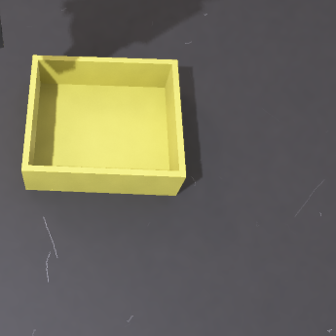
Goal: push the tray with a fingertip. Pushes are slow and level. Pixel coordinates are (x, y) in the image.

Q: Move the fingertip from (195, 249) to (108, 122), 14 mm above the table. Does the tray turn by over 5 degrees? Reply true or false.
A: true
